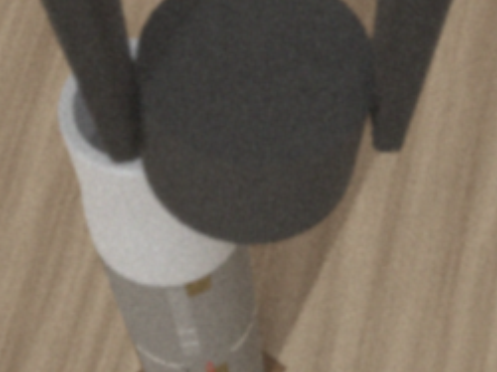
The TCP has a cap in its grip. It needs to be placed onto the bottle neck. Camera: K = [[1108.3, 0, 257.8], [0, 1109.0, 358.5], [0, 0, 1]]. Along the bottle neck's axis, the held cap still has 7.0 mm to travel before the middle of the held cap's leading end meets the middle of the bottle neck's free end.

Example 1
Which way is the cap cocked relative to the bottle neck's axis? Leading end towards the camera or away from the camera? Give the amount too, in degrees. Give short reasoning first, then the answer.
Leading end at (247, 150)
20 mm back along its center line: (256, 68)
If it were straight, that would be at (239, 67)
The difference has a component of 2.7 px towards the camera
At about 6.18 px/mm, that's 2.7 / 6.18 = 0.4 mm
Its back end leans asin(0.4 / 20) = 1° that way, so its leading end points away from the camera
=> 1 deg away

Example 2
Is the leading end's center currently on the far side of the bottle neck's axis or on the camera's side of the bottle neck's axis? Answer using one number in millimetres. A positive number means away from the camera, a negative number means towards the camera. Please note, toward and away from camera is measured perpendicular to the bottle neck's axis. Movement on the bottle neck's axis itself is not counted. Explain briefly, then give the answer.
Leading end at (247, 150), bottle neck at (139, 102)
Gap along the axis ≈ 7.0 mm
Pushed straight on, it lands at (250, 175)
Its miss has a component of 91.2 px towards the camera
Scale that way ≈ 5.32 px/mm
Offset = 91.2 / 5.32 = 17.1 mm
=> -17.1

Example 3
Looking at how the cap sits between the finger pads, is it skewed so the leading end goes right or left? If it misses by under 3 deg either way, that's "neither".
Left

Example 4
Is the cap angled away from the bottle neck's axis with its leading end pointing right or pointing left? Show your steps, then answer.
Leading end at (247, 150)
20 mm back along its center line: (256, 68)
If it were straight, that would be at (239, 67)
The difference has a component of 16.4 px right
At about 7.48 px/mm, that's 16.4 / 7.48 = 2.2 mm
Its back end leans asin(2.2 / 20) = 6° that way, so its leading end points left
=> Left

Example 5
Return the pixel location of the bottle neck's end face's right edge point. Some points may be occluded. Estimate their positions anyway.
(217, 89)

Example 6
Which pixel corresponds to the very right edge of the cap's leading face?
(352, 138)

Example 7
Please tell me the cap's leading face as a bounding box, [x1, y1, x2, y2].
[140, 62, 354, 246]

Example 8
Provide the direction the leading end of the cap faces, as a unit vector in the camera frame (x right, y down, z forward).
[-0.06, 0.38, 0.92]

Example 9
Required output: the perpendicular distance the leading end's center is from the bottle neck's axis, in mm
23.0
